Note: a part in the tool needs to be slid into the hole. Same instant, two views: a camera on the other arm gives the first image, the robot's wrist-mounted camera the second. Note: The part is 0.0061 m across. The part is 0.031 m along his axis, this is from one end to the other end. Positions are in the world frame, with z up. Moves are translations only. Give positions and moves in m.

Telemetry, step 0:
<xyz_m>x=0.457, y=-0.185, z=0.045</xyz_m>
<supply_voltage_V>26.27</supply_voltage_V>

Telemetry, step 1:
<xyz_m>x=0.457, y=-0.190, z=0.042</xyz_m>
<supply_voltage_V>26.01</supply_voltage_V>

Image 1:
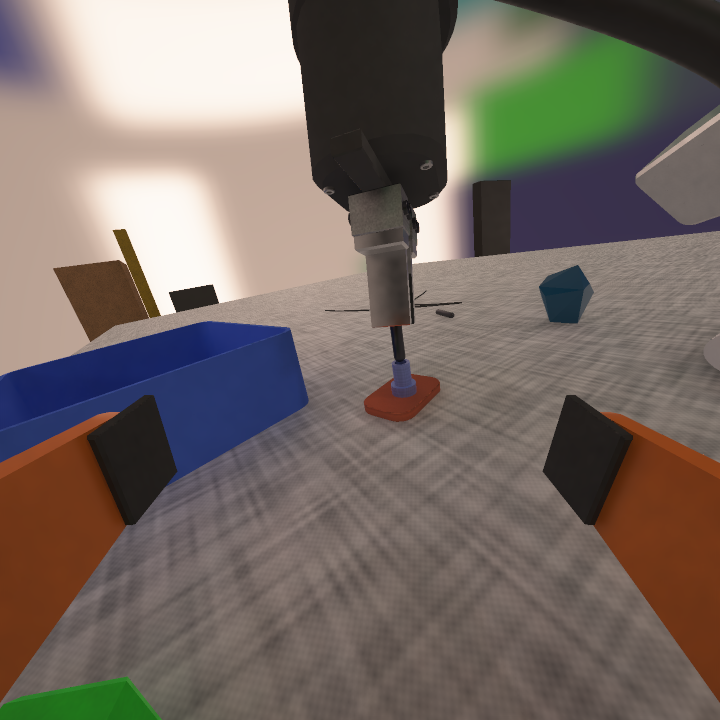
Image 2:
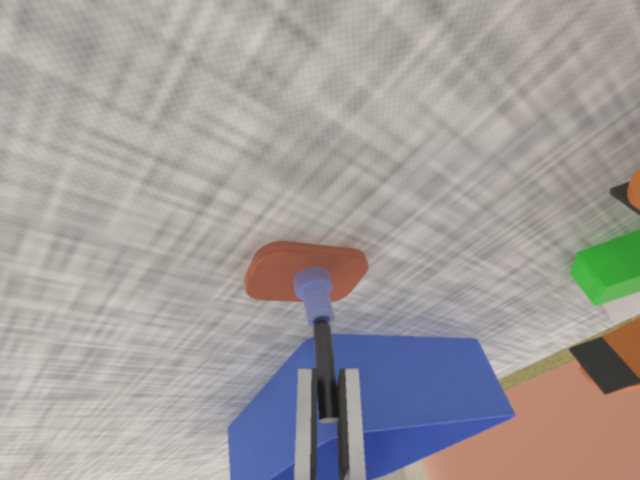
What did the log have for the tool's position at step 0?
x=0.457, y=-0.185, z=0.045
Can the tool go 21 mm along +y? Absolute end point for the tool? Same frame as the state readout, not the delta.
x=0.457, y=-0.169, z=0.042
